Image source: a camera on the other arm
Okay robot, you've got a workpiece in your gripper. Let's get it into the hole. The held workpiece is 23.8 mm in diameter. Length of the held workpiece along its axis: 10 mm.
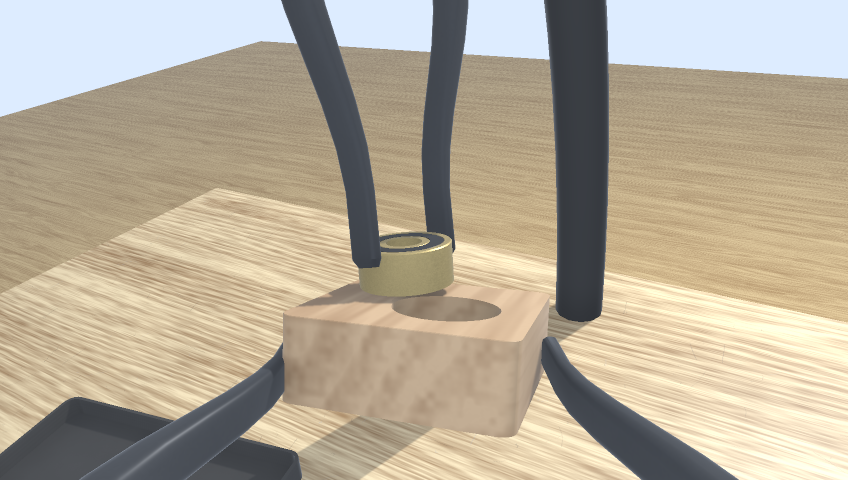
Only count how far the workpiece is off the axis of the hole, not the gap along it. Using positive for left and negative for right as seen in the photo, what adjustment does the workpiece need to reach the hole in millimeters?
-10 mm
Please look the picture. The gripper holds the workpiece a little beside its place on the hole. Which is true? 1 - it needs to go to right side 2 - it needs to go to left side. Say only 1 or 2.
1
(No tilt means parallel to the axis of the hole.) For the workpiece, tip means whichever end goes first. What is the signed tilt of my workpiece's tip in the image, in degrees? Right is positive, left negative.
5.8°
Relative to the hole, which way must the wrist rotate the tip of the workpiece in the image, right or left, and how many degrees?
Left, 5.8 degrees
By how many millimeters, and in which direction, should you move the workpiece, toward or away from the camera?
19 mm toward the camera
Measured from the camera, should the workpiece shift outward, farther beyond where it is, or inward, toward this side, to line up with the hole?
Inward
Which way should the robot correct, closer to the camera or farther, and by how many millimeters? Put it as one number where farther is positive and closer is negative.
-19 mm
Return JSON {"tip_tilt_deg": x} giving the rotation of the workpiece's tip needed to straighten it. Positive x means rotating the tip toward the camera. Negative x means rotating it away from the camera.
{"tip_tilt_deg": 6.0}
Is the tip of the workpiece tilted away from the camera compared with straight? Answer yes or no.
yes
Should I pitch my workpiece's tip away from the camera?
No.
